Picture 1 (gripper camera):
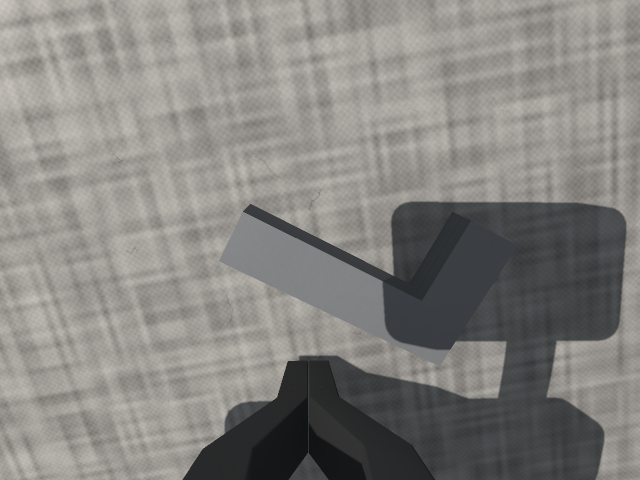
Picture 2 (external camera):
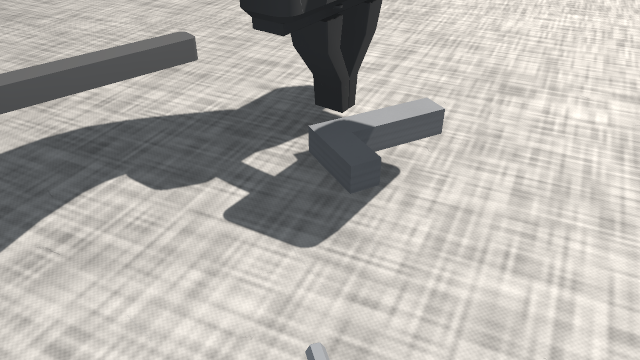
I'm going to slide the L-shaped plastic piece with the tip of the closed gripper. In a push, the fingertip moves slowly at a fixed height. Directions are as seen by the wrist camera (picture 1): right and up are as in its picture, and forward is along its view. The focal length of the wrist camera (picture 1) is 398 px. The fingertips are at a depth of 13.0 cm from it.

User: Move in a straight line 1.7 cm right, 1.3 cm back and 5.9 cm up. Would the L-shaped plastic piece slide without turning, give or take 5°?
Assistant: No.
